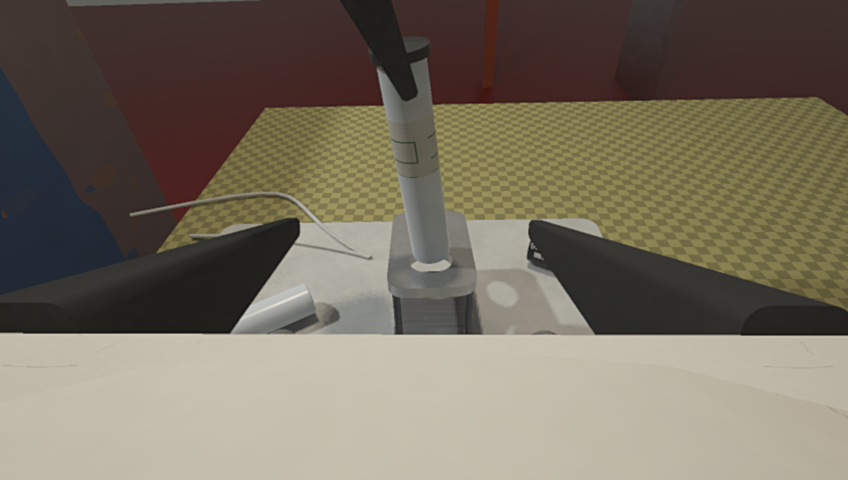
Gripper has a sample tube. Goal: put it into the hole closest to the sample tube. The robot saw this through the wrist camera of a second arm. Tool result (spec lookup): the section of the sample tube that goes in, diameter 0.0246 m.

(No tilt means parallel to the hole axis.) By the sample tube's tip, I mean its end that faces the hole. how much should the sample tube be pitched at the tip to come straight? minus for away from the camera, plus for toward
+8.3°
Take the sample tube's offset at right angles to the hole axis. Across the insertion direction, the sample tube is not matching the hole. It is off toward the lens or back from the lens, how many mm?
Back from the lens, 4.0 mm.
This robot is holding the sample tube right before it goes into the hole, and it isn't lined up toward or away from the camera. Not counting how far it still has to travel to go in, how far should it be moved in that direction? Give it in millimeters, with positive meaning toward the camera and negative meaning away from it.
+4.0 mm
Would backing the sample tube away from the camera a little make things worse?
Yes
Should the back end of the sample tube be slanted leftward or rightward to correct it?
It should be slanted rightward.
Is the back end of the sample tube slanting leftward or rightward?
It slants leftward.
